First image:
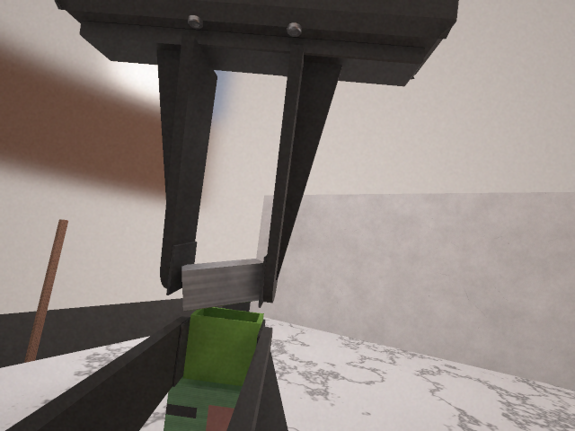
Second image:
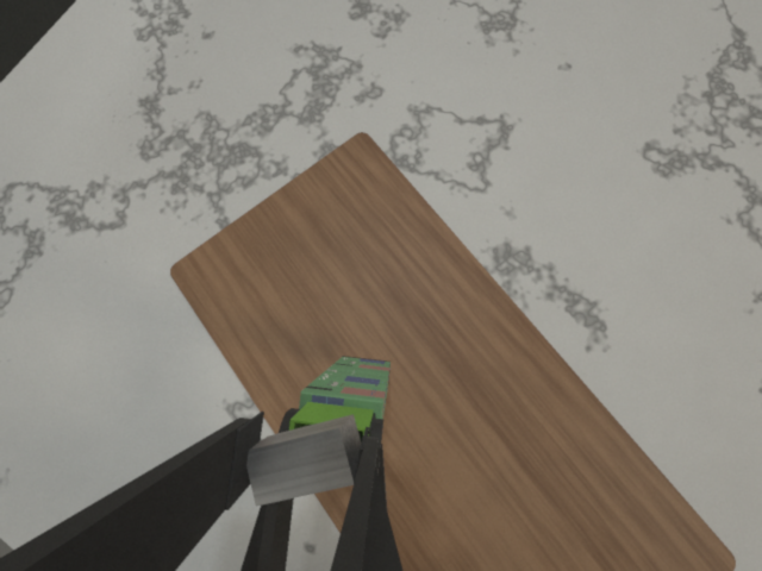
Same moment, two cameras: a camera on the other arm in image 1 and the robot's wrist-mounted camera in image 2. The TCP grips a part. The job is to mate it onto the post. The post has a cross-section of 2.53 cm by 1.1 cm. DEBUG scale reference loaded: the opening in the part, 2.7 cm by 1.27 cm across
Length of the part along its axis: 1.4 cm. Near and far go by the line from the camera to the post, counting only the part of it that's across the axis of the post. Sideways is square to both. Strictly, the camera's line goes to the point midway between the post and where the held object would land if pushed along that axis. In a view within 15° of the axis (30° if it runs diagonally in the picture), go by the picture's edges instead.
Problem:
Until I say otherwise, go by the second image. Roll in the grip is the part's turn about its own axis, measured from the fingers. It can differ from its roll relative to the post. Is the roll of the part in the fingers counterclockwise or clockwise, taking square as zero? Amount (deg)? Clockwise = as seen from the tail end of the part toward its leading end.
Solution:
24° counterclockwise
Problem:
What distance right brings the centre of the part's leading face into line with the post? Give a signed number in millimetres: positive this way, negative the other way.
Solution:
+1.9
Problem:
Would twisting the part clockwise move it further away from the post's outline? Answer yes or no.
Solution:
No
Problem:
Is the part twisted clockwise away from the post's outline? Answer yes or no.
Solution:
No
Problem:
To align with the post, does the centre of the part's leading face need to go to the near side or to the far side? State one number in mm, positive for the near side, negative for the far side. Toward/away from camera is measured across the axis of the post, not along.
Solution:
+1.5
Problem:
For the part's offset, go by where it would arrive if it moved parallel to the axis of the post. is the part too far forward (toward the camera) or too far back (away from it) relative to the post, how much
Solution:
too far back, 1.5 mm
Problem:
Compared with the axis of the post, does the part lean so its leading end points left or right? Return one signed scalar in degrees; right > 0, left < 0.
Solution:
+8
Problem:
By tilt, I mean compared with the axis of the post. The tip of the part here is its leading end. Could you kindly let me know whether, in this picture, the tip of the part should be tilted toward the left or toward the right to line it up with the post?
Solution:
The tip should be tilted toward the left.
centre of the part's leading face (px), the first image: (224,300)
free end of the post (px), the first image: (229,314)
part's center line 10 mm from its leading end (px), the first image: (223,273)
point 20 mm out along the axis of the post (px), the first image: (235,261)
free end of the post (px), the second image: (327,442)
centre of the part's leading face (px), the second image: (316,449)
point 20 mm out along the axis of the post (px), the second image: (312,469)
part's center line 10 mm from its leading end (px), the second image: (302,462)
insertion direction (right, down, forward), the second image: [0.05, 0.06, 1.00]
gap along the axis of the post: 5.2 mm
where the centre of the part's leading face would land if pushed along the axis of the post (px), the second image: (319,443)
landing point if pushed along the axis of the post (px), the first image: (222,313)
